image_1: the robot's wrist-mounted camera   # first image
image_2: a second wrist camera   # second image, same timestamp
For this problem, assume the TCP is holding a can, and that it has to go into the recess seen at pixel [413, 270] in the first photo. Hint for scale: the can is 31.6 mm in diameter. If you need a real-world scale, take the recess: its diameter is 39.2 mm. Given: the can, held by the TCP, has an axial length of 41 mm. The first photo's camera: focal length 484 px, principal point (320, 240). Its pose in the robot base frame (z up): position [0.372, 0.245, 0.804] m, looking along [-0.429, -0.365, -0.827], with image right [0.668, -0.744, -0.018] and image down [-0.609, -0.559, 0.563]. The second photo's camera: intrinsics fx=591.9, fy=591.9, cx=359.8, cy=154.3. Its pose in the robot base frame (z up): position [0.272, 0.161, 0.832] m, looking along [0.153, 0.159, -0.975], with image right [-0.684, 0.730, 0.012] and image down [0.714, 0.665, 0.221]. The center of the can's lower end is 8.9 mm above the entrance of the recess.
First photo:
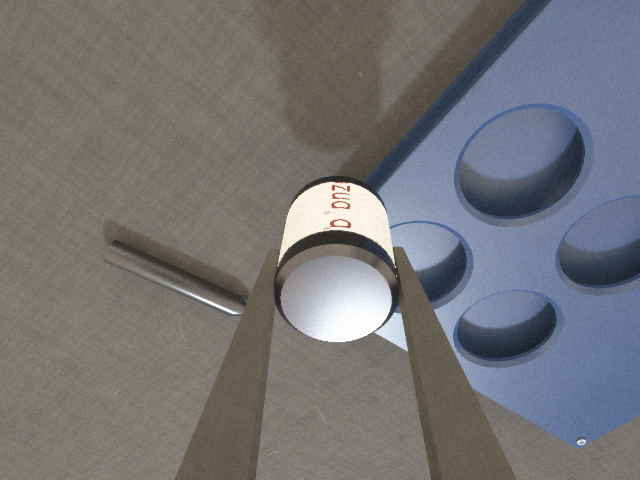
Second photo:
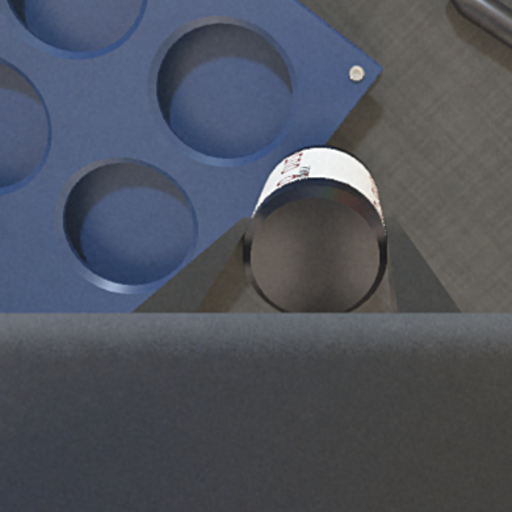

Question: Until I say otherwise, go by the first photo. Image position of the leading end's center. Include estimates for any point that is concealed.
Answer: (337, 217)

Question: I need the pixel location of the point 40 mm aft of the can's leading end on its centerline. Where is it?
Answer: (335, 298)

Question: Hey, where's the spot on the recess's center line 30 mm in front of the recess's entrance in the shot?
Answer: (427, 328)

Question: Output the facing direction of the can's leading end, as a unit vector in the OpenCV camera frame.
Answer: [0.04, -0.54, 0.84]

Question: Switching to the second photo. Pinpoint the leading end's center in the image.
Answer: (321, 197)

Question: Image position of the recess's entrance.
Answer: (223, 93)

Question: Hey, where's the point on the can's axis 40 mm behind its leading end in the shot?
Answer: (315, 256)

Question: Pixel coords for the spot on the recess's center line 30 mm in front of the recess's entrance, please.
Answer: (195, 108)

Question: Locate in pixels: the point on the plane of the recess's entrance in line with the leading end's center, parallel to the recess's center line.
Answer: (323, 188)

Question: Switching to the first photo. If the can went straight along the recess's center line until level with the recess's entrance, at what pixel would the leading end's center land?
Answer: (337, 204)

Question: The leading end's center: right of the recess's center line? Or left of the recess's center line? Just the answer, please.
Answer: Left

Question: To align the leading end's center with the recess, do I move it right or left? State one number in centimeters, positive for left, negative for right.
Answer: -2.32

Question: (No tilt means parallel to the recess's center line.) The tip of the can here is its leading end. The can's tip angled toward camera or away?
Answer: away

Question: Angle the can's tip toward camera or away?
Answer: toward

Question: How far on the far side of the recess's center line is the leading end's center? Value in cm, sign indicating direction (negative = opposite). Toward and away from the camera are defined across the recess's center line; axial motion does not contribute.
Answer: -3.25

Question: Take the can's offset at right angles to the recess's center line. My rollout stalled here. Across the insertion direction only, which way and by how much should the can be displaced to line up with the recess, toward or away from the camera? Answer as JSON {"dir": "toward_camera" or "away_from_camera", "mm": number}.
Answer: {"dir": "away_from_camera", "mm": 32.5}
